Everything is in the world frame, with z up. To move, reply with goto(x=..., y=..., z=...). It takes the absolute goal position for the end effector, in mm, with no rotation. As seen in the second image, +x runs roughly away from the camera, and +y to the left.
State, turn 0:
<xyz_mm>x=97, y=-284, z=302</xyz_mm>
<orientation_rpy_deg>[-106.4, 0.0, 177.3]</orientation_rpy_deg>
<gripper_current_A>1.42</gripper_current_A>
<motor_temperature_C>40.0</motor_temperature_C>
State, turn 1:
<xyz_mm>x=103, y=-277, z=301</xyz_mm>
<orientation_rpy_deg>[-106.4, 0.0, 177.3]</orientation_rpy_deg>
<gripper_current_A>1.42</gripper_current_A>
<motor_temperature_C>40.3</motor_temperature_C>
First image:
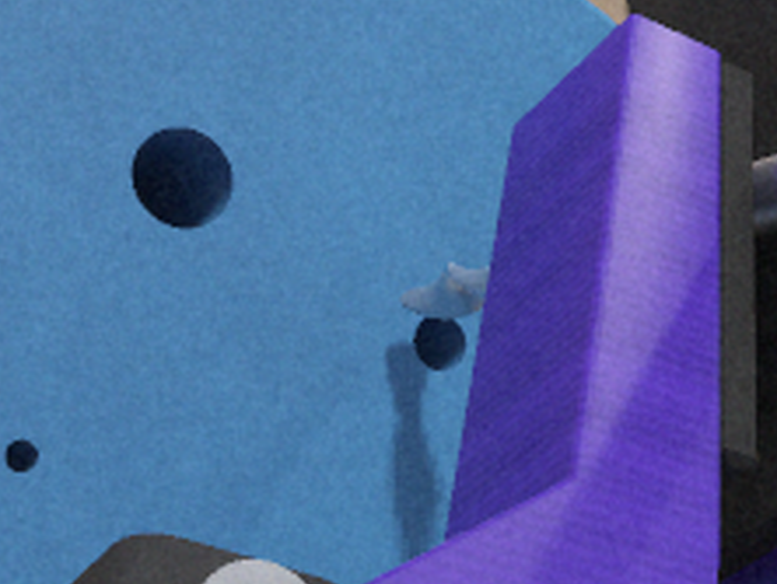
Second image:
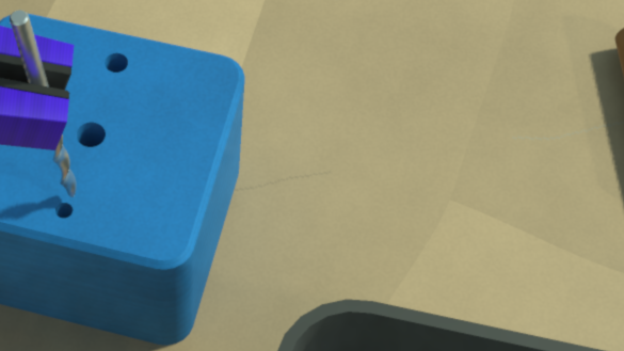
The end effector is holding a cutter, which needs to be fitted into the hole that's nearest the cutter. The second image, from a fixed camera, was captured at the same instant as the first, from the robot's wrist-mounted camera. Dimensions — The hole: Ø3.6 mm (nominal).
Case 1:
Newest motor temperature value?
40.3 C
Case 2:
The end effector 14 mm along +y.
goto(x=103, y=-263, z=301)
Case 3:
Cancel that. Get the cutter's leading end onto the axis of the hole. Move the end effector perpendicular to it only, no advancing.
goto(x=100, y=-276, z=301)
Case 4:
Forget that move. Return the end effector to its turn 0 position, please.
goto(x=97, y=-284, z=302)
